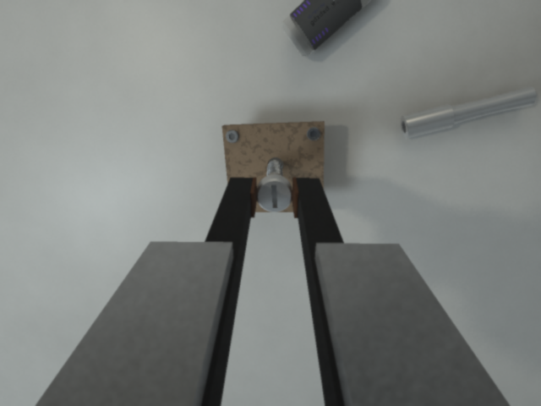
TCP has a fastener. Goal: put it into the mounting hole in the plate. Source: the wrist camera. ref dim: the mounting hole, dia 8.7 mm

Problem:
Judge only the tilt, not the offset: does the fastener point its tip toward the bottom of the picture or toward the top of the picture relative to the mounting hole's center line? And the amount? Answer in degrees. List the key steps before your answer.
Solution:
Tip at (274, 167)
30 mm back along its center line: (274, 188)
If it were straight, that would be at (267, 183)
The difference has a component of 5.1 px toward the bottom of the picture
At about 2.19 px/mm, that's 5.1 / 2.19 = 2.3 mm
Its rear end leans asin(2.3 / 30) = 4° that way, so its tip points toward the top of the picture
=> Up, 4 degrees

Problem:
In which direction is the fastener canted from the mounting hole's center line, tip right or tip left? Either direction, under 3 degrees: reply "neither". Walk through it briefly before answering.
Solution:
Tip at (274, 167)
30 mm back along its center line: (274, 188)
If it were straight, that would be at (267, 183)
The difference has a component of 7.1 px right
At about 2.27 px/mm, that's 7.1 / 2.27 = 3.1 mm
Its rear end leans asin(3.1 / 30) = 6° that way, so its tip points left
=> Left

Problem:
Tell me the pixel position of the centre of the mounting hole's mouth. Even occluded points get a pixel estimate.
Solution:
(275, 165)

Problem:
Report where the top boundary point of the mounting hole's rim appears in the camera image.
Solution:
(275, 157)

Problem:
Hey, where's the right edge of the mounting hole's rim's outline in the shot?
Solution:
(283, 165)

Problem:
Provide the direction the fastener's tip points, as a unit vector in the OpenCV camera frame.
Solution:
[0.01, -0.42, 0.91]

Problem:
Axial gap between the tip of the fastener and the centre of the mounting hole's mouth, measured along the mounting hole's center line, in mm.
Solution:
Unclear from nearly end-on: about 1 to 18 mm. A look from the side would help.

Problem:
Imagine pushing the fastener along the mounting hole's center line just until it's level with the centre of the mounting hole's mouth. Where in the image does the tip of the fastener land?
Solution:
(275, 165)
